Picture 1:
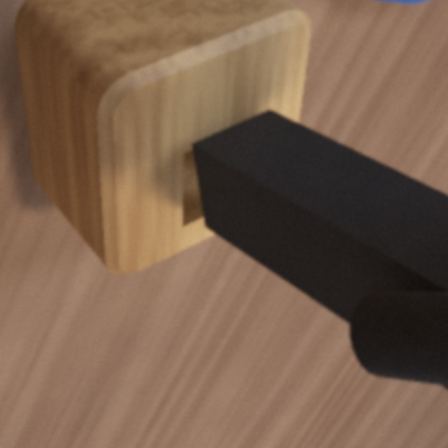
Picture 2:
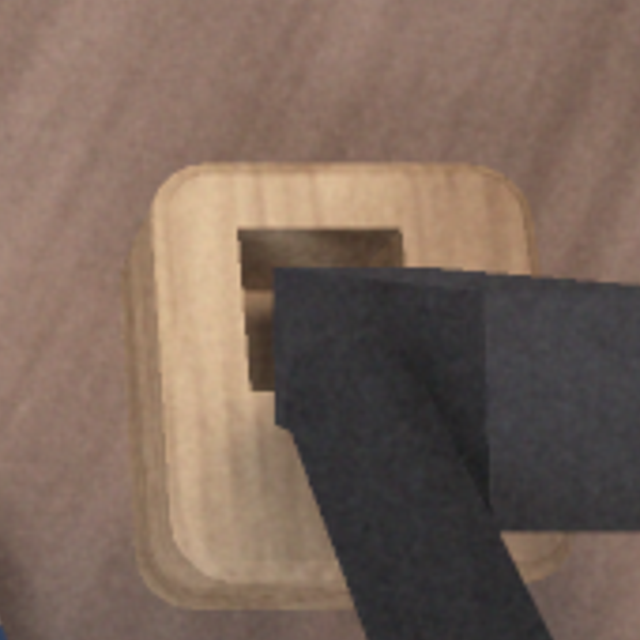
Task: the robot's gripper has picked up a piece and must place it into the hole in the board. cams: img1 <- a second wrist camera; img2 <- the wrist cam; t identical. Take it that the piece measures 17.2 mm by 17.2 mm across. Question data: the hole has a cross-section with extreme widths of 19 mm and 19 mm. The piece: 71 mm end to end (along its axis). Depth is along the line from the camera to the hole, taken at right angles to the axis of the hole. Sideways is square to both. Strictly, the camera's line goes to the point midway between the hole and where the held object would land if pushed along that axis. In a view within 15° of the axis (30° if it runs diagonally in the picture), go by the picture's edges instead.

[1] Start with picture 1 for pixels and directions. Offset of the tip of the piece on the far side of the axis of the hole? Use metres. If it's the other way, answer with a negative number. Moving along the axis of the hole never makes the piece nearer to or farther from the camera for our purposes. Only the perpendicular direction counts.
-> -0.005
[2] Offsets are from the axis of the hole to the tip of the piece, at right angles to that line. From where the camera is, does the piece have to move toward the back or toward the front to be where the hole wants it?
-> back
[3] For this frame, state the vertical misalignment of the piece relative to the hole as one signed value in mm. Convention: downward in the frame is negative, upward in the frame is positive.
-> +2 mm
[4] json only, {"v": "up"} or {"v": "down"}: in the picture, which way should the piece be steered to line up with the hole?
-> {"v": "down"}
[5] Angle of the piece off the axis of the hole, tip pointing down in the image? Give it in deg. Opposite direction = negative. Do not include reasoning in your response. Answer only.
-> 10
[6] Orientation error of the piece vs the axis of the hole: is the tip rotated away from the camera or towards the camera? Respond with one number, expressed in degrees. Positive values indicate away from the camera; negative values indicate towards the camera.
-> 14
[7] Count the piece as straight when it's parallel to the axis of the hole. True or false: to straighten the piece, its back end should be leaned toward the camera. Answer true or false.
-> false
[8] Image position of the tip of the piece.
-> [237, 168]
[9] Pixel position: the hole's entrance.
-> [224, 172]
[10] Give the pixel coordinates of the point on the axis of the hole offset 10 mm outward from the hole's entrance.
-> [256, 204]
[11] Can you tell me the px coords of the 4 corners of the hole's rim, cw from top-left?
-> [184, 153], [268, 115], [260, 190], [182, 227]
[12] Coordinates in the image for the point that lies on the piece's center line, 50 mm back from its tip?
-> [436, 282]
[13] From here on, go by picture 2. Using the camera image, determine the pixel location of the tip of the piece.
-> [351, 345]
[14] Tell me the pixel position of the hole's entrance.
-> [327, 308]
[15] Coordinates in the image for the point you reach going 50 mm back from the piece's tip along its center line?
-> [506, 385]
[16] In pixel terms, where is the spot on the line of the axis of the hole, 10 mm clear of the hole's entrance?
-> [348, 285]
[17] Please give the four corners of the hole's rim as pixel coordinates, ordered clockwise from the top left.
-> [237, 228], [401, 228], [420, 391], [250, 391]
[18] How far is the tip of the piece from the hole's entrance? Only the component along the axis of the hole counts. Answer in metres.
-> 0.005 m
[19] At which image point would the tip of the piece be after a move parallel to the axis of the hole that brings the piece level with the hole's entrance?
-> [341, 355]
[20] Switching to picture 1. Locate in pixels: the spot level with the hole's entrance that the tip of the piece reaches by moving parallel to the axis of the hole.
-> [221, 153]
